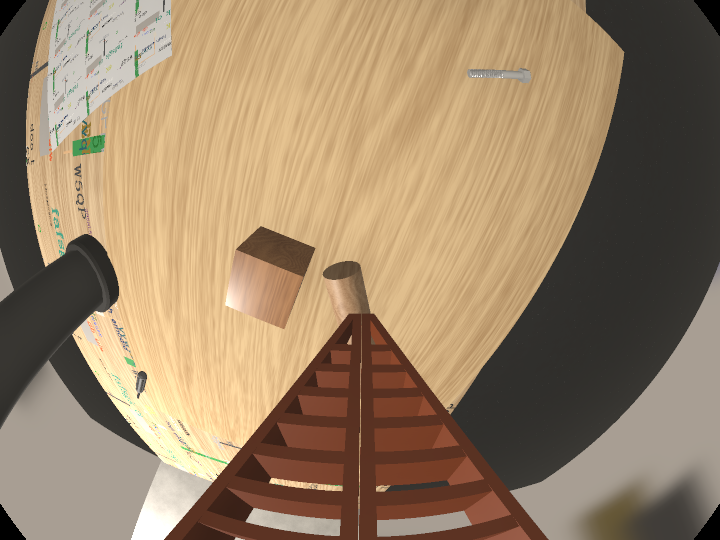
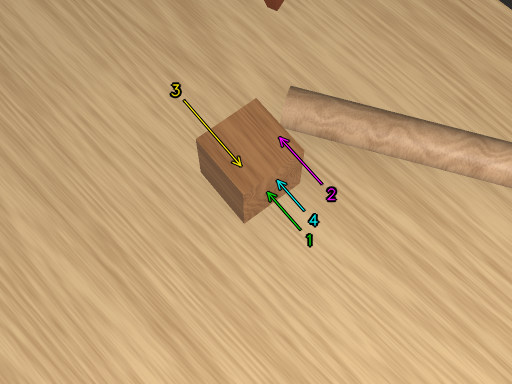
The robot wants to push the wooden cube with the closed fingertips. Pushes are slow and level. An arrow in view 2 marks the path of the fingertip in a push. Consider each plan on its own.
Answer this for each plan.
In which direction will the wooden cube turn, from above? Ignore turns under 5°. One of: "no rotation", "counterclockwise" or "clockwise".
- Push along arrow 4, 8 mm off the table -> counterclockwise
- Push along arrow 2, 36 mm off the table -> counterclockwise
